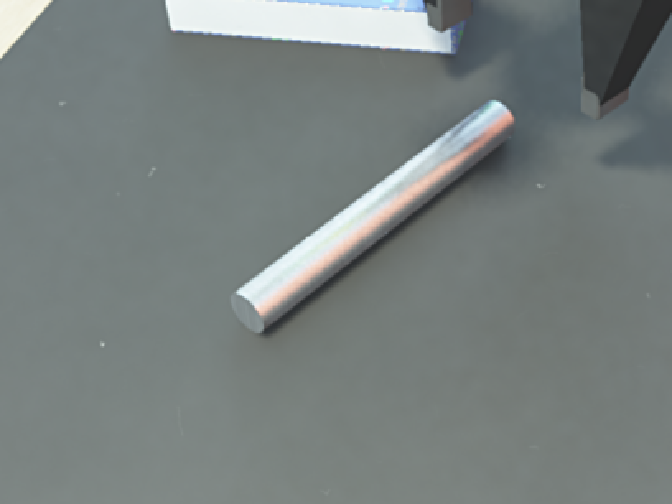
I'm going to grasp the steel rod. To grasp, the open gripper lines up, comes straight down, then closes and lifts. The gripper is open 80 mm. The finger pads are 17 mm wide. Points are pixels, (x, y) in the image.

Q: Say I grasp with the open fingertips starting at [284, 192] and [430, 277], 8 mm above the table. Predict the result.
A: It's held firmly, and lifts cleanly.
